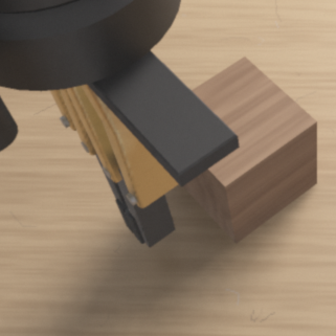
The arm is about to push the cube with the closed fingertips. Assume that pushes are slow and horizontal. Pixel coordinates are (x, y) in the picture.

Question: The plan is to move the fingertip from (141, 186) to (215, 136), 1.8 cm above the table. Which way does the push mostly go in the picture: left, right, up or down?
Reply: right

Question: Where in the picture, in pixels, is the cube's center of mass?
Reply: (240, 150)

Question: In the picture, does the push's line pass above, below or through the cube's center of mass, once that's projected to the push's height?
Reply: Above it

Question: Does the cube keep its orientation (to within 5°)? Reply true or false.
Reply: false
